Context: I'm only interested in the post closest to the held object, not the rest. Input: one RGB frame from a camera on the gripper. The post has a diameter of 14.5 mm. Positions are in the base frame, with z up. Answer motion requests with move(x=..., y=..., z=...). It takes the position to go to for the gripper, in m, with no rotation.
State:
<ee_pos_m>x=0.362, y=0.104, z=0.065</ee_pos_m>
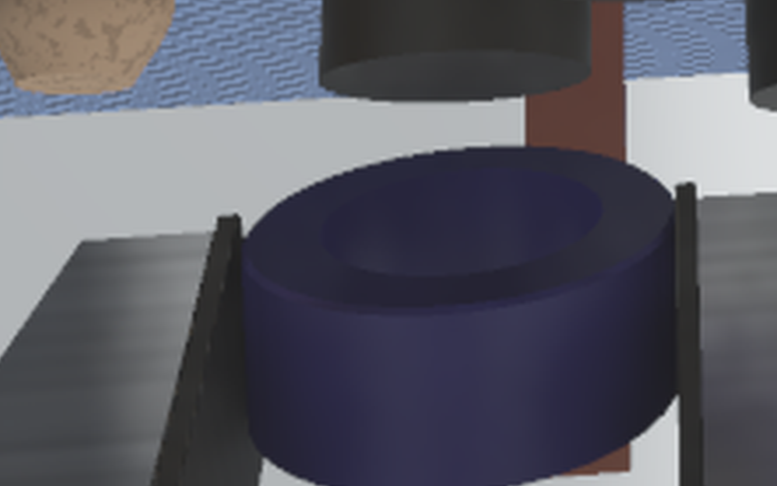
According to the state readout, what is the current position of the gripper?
x=0.362, y=0.104, z=0.065
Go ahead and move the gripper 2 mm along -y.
move(x=0.362, y=0.102, z=0.065)
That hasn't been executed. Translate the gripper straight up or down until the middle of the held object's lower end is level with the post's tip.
move(x=0.362, y=0.104, z=0.058)
